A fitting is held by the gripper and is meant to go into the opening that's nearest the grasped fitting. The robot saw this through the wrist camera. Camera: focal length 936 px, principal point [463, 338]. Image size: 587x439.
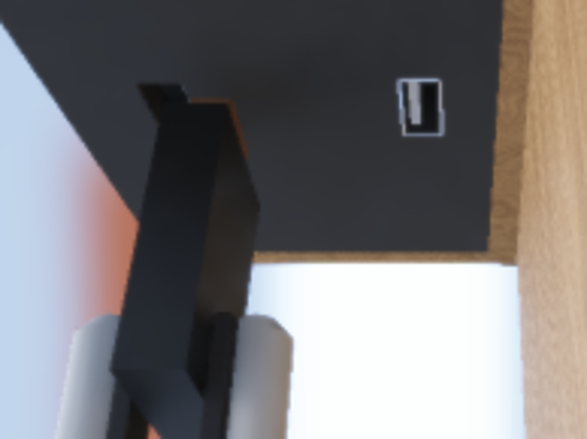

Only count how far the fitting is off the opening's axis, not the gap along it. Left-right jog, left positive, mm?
6.4 mm
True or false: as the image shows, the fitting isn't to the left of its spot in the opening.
True
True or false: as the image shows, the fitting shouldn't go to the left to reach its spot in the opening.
False
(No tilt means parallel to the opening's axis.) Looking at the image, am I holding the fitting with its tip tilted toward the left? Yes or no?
No
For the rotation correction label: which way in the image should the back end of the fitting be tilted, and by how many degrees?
Right, 2°
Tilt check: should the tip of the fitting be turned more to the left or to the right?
left
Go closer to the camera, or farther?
Farther.
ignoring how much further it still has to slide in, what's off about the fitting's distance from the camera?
it's too close
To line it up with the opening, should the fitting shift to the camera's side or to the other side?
the other side
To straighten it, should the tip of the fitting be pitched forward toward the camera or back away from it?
The tip should be pitched forward toward the camera.
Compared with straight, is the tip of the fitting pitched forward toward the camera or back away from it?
The tip is pitched back away from the camera.
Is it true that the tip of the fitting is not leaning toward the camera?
Yes
